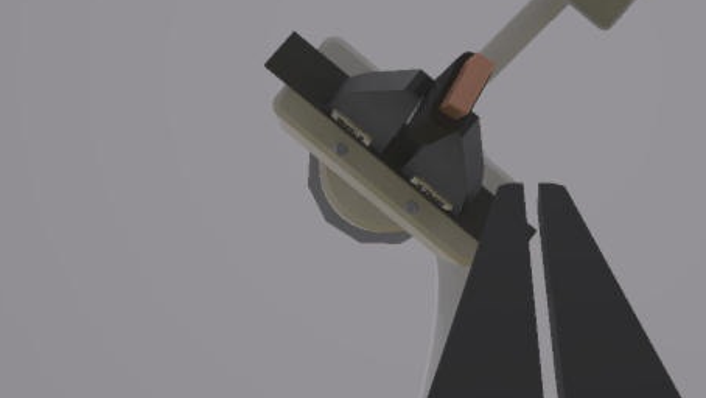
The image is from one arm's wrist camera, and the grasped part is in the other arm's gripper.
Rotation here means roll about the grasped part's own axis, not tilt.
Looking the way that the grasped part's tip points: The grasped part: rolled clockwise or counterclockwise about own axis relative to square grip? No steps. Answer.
Clockwise
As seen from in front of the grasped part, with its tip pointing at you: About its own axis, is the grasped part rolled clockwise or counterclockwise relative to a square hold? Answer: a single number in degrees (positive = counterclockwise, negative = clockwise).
10
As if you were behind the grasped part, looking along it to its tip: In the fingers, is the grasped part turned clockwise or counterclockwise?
Clockwise
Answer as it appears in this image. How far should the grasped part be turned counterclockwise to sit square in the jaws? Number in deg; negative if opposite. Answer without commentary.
-10
